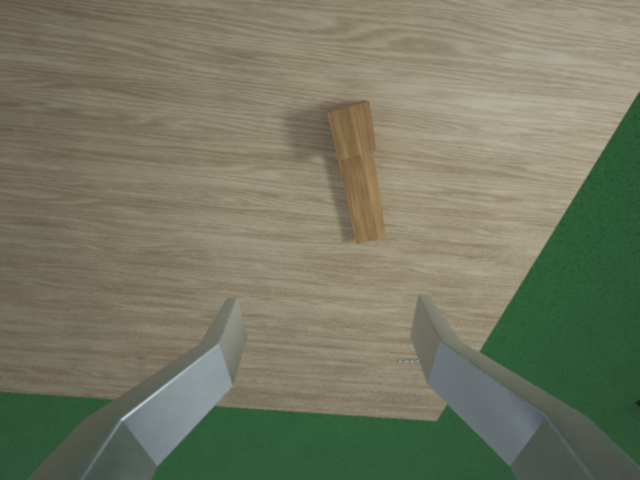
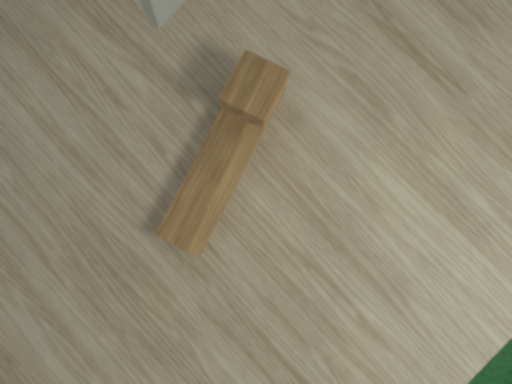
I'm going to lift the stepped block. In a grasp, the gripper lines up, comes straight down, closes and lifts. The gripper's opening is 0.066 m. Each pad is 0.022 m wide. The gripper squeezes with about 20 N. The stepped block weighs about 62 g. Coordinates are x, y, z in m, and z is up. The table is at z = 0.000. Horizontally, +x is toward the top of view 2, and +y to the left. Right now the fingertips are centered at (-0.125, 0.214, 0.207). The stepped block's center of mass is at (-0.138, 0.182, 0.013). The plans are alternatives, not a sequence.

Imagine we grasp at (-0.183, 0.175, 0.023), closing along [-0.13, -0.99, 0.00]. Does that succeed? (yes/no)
no

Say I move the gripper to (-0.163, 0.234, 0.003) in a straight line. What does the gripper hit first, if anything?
The stepped block

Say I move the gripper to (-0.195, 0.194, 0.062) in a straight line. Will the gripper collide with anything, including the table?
No

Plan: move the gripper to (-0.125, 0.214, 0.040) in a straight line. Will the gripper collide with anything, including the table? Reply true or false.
false
